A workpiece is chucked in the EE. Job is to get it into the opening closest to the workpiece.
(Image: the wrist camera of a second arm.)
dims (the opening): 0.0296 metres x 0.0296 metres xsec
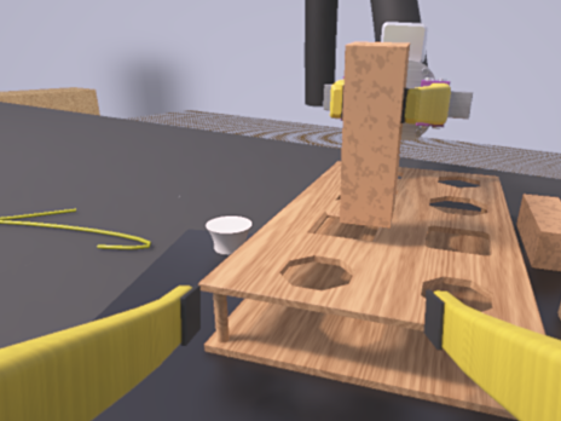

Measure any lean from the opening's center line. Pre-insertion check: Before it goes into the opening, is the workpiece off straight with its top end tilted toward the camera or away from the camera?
Its top end is tilted 4° toward the camera.

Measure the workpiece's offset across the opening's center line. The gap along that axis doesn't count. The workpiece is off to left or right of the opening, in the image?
Right

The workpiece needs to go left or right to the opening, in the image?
Left

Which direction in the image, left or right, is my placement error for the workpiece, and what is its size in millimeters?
Right, 9.3 mm

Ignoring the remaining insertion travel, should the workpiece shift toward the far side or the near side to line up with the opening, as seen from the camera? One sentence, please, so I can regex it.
It should shift toward the far side.

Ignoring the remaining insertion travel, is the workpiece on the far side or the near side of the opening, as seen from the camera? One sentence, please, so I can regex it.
It is on the near side.
